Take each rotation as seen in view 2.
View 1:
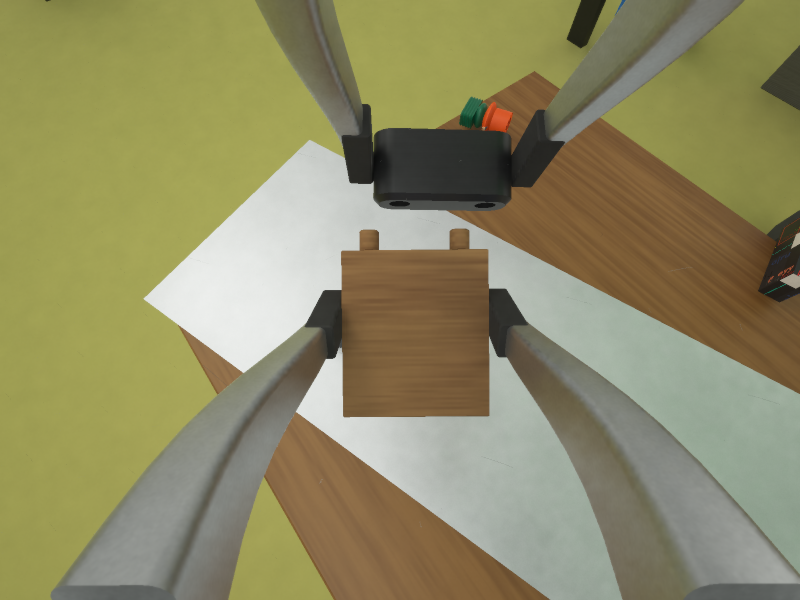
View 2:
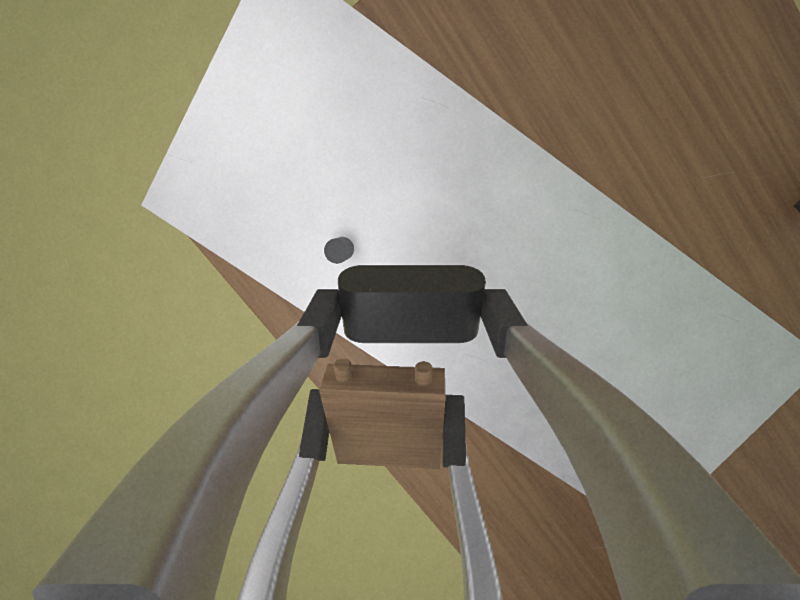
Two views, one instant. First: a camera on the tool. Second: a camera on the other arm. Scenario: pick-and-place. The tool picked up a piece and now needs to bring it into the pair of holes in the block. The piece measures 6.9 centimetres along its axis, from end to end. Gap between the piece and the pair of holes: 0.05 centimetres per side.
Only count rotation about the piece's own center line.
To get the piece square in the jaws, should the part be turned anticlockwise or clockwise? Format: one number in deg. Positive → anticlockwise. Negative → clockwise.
0.0
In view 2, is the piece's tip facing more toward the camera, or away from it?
toward
